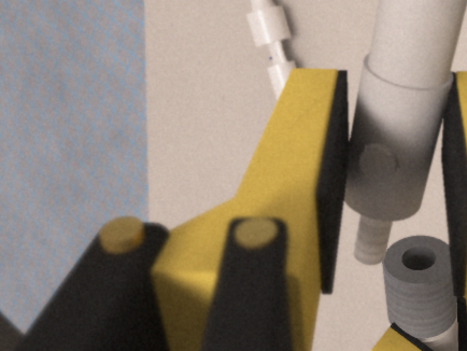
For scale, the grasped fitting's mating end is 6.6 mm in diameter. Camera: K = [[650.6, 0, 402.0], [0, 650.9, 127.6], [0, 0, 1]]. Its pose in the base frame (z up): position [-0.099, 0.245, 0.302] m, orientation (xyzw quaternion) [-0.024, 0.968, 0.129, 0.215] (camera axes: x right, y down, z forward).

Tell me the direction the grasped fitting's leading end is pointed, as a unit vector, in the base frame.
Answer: [0.29, 0.95, -0.15]
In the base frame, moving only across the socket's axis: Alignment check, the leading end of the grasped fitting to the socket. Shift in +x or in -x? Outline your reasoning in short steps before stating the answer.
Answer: Move right ≈ 10.4 mm, along [-0.88, -0.07, -0.47]
Move away from the camera ≈ 6.4 mm, along [0.47, -0.27, -0.84]
x: 10.4 × -0.88 + 6.4 × 0.47 = -6.1 mm
=> -x
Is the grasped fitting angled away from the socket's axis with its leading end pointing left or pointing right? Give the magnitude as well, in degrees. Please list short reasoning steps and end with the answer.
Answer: Leading end at (368, 254)
50 mm back along its center line: (417, 26)
If it were straight, that would be at (341, 23)
The difference has a component of 75.6 px right
At about 6.08 px/mm, that's 75.6 / 6.08 = 12.4 mm
Its rear end leans asin(12.4 / 50) = 14° that way, so its leading end points left
=> Left, 14°
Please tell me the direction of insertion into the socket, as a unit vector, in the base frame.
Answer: [0.07, 0.96, -0.27]
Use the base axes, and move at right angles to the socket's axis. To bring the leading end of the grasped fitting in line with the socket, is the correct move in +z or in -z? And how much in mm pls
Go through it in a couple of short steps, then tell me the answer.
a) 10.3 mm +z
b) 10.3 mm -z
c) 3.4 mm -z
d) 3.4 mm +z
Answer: Move right ≈ 10.4 mm, along [-0.88, -0.07, -0.47]
Move away from the camera ≈ 6.4 mm, along [0.47, -0.27, -0.84]
z: 10.4 × -0.47 + 6.4 × -0.84 = -10.3 mm
=> b
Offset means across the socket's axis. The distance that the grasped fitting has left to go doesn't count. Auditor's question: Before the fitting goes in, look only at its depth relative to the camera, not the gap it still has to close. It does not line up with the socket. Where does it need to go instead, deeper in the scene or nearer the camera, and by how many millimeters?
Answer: Deeper in the scene, 6.4 mm
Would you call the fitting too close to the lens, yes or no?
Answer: Yes
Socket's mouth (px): (418, 258)
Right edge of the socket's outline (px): (436, 256)
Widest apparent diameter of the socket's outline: 34 px
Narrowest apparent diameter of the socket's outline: 23 px
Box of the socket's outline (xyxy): [401, 246, 435, 270]
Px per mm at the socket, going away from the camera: 3.1
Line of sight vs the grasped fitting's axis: 49°
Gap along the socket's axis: 8.1 mm
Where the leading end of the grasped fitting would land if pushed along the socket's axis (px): (372, 283)
